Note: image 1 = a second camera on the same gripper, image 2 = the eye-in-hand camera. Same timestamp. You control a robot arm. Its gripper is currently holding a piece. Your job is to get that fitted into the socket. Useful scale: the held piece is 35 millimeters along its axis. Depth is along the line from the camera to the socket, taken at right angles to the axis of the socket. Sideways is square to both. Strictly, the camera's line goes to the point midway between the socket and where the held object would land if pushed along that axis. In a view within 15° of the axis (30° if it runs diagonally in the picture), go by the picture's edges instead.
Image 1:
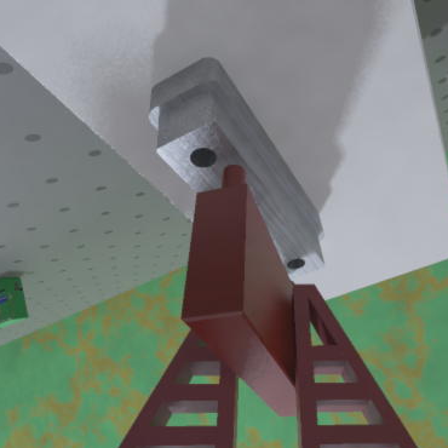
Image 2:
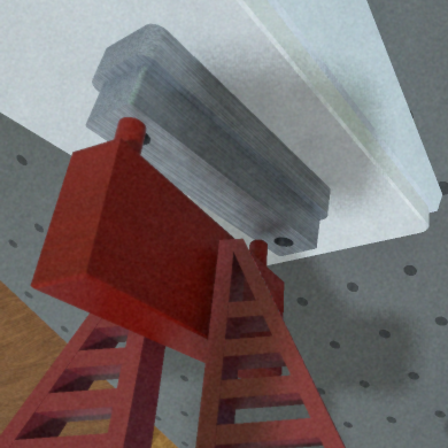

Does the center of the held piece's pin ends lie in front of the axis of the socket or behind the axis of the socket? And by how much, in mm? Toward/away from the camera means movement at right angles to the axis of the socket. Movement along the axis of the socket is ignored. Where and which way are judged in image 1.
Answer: Behind, 4.3 mm
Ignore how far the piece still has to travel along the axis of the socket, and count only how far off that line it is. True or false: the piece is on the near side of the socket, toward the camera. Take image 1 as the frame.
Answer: False
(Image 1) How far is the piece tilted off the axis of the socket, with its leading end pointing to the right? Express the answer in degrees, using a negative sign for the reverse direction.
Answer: +7
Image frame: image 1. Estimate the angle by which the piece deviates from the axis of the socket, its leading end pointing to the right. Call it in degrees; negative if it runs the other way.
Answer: +7
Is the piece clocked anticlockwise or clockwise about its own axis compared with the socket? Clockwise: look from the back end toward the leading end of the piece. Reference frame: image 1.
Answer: Clockwise
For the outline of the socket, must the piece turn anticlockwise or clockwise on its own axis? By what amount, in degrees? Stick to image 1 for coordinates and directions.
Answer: Anticlockwise, 11°
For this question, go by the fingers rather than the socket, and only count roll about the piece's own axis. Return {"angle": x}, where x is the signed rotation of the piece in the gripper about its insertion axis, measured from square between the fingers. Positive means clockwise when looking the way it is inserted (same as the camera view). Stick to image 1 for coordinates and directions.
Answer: {"angle": -15}
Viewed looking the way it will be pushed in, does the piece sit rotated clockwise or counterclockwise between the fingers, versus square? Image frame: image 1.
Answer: counterclockwise
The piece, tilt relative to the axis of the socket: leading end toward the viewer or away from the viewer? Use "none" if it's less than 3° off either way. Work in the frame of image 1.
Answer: none
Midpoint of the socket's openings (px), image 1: [257, 220]
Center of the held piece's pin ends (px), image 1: [265, 236]
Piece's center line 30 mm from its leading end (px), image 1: [265, 355]
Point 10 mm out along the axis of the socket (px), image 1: [262, 253]
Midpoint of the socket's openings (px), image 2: [221, 197]
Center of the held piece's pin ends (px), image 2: [207, 194]
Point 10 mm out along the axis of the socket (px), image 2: [213, 234]
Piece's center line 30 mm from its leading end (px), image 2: [191, 319]
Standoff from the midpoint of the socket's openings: 1.9 mm
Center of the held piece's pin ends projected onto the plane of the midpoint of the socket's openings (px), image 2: [209, 187]
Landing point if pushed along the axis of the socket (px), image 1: [264, 230]
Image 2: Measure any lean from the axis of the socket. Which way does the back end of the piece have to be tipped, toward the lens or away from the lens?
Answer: Away from the lens
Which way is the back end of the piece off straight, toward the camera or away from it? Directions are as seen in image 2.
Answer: Toward the camera, by 4°.
